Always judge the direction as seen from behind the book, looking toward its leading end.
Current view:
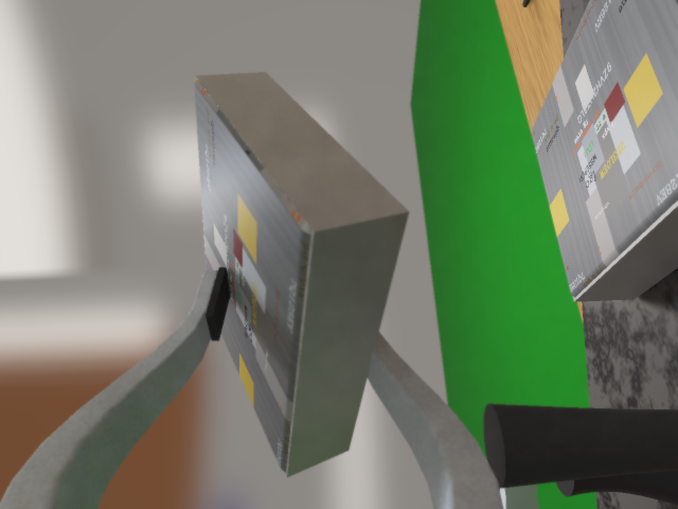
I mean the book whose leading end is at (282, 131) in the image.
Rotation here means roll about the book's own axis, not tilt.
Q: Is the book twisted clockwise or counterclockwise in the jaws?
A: clockwise
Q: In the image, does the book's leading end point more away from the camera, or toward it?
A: toward
